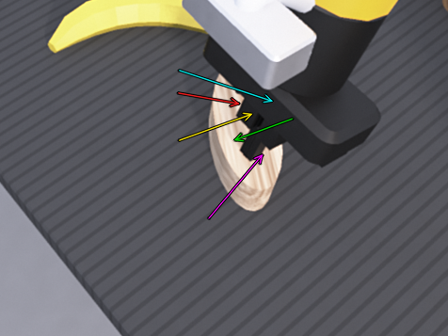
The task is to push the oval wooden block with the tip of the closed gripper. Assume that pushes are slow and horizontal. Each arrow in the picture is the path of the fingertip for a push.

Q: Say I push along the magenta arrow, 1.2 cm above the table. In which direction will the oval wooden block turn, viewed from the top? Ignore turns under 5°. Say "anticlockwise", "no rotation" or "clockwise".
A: anticlockwise
